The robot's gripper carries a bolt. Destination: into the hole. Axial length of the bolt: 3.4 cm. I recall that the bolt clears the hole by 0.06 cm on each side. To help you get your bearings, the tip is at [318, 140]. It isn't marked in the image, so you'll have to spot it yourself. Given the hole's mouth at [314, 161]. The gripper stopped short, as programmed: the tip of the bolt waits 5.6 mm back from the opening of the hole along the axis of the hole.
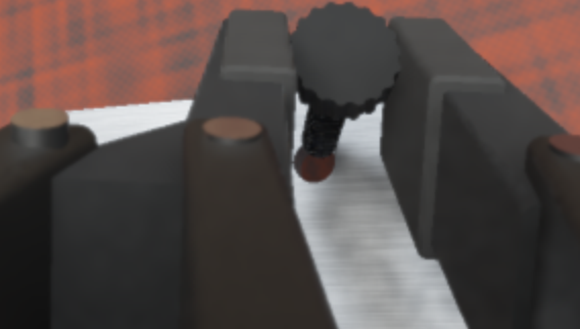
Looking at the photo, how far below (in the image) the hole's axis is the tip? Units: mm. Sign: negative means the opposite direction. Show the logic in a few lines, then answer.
Tip at [318, 140], hole at [314, 161]
Gap along the axis ≈ 5.6 mm
Pushed straight in, it lands at [326, 150]
Its miss has a component of 9.7 px up in the image
Scale that way ≈ 5.93 px/mm
Offset = 9.7 / 5.93 = 1.6 mm
=> -1.6
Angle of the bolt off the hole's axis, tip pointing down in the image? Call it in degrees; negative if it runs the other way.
1
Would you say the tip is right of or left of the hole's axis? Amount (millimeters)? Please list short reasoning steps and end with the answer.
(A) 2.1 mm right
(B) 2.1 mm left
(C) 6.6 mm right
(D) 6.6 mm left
Tip at [318, 140], hole at [314, 161]
Gap along the axis ≈ 5.6 mm
Pushed straight in, it lands at [326, 150]
Its miss has a component of 12.6 px right
Scale that way ≈ 5.88 px/mm
Offset = 12.6 / 5.88 = 2.1 mm
=> A
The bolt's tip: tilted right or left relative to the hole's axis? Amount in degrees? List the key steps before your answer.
Tip at [318, 140]
30 mm back along its center line: [340, 65]
If it were straight, that would be at [269, 74]
The difference has a component of 69.0 px right
At about 7.47 px/mm, that's 69.0 / 7.47 = 9.2 mm
Its top leans asin(9.2 / 30) = 18° that way, so its tip points left
=> 18 deg left
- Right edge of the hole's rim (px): [335, 159]
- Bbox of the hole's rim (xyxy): [293, 140, 335, 182]
